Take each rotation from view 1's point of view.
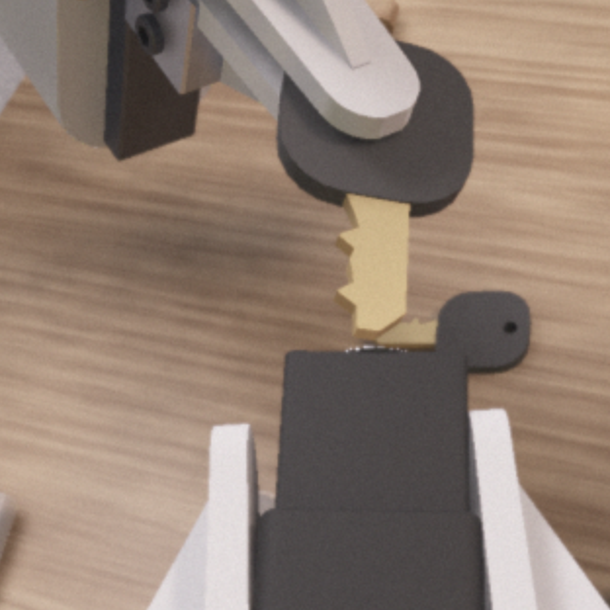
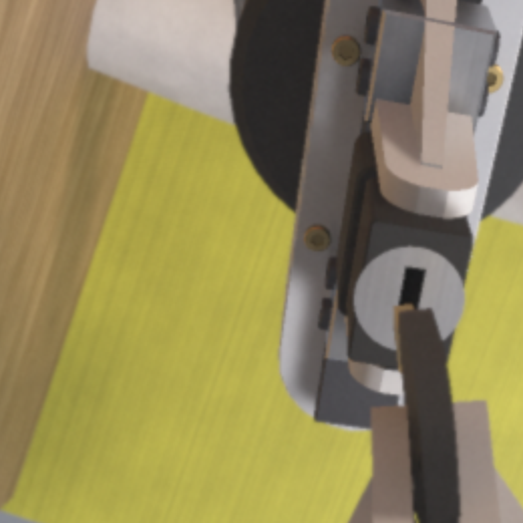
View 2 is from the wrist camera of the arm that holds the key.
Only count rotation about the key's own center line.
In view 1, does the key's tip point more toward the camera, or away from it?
toward
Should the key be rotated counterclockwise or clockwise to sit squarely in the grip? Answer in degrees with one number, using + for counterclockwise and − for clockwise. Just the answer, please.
0
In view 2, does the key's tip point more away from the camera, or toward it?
away
